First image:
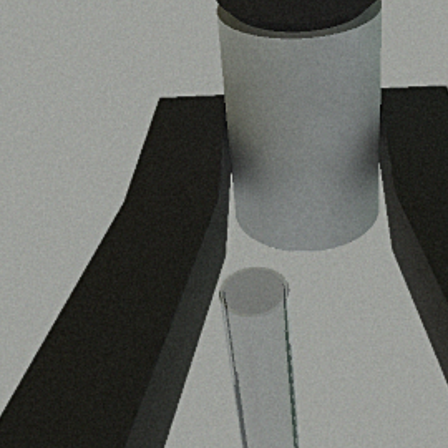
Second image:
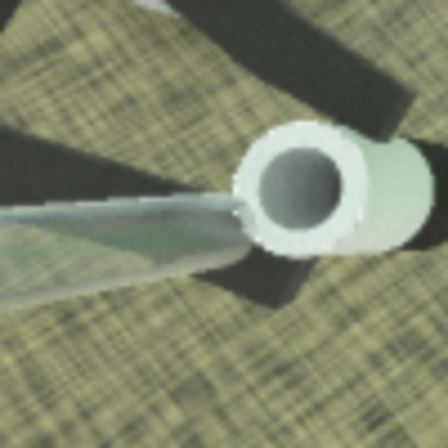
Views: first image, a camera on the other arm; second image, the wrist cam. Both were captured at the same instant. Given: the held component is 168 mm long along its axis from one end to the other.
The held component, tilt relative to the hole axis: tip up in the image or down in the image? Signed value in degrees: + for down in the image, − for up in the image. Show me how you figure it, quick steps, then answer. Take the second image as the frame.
Tip at x=218, y=229
50 mm back along its center line: x=56, y=252
If it were straight, that would be at x=12, y=231
The difference has a component of 19.8 px down in the image
At about 9.2 px/mm, that's 19.8 / 9.2 = 2.2 mm
Its tail end leans asin(2.2 / 50) = 3° that way, so its tip points up in the image
=> -3

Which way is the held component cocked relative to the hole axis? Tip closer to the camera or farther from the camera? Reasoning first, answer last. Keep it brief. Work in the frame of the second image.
If it were straight, the held component would be seen about 24° from end-on
It's seen about 19° from end-on
Its tail end leans 24 - 19 = 5° closer to the camera, so its tip points farther from the camera
=> Farther

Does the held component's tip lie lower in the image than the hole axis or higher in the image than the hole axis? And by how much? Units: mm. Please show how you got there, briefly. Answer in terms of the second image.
Tip at x=218, y=229, hole at x=300, y=188
Gap along the axis ≈ 12.5 mm
Pushed straight in, it lands at x=256, y=229
Its miss has a component of 41.9 px down in the image
Scale that way ≈ 6.69 px/mm
Offset = 41.9 / 6.69 = 6.3 mm
=> Lower, 6.3 mm

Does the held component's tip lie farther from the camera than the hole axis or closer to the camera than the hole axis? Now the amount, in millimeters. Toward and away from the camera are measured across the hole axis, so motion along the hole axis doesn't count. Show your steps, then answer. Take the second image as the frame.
The second image: tip at x=218, y=229, hole at x=300, y=188
The first image: tip at x=254, y=291, hole at x=307, y=210
Let g be the gap along the axis, d the offset away from the second image's camera, and s the offset downward in the second image
s ≈ 6.3 mm
In the second image it looks 10.1 mm out along the axis: 0.37 g + 0.93 d - 0.03 s = 10.1
In the first image it looks 11.7 mm out along the axis: 0.82 g + 0.5 d - 0.26 s = 11.7
Solving: g = 12.6 mm, d = 6.1 mm
=> Farther, 6.1 mm

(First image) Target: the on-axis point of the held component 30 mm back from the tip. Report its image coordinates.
x=267, y=414

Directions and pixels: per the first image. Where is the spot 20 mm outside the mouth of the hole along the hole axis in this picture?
x=311, y=316

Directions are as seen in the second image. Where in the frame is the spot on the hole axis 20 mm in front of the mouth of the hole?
x=242, y=185

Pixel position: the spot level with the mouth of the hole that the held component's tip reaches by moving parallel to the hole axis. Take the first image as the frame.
x=248, y=222
